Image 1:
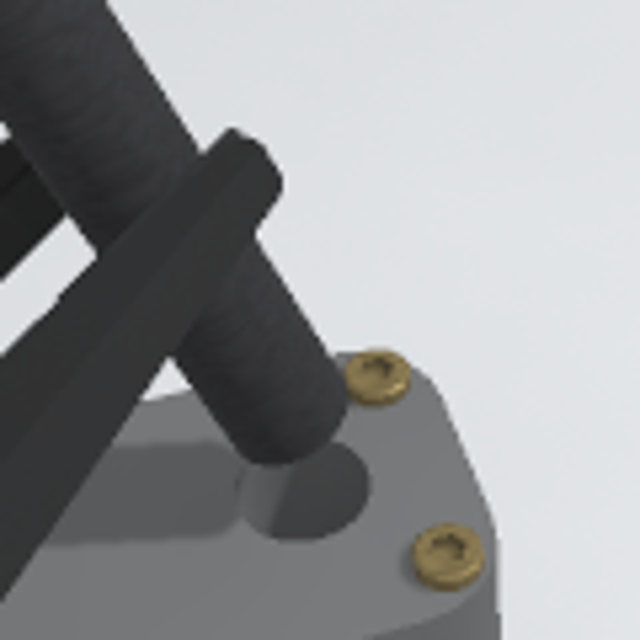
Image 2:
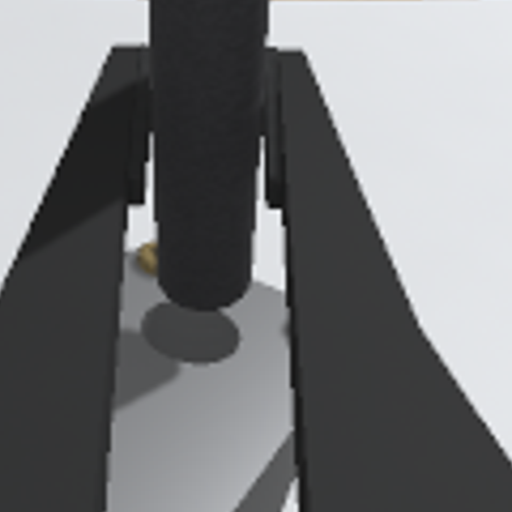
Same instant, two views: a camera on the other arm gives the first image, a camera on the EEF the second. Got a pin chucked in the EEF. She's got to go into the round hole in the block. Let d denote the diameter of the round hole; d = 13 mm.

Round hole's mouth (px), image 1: (302, 488)
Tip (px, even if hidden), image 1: (294, 419)
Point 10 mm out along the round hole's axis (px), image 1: (294, 416)
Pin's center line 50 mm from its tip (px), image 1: (39, 41)
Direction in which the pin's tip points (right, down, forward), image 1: [0.32, 0.66, 0.68]
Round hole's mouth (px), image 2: (190, 331)
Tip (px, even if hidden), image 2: (204, 279)
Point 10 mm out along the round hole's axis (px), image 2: (204, 277)
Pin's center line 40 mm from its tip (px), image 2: (207, 62)
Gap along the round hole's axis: 9.7 mm
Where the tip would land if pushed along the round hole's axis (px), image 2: (190, 331)
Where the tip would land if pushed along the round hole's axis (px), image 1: (302, 488)
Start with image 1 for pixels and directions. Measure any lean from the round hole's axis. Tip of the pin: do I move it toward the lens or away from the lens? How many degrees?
Toward the lens, 1.8°
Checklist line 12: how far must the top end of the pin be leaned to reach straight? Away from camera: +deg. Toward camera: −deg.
1.8°
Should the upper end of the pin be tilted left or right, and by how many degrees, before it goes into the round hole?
Right, 18.4 degrees
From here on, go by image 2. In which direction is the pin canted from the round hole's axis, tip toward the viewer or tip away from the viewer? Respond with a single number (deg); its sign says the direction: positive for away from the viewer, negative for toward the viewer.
17.1
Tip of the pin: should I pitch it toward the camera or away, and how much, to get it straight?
Toward, 17.1°
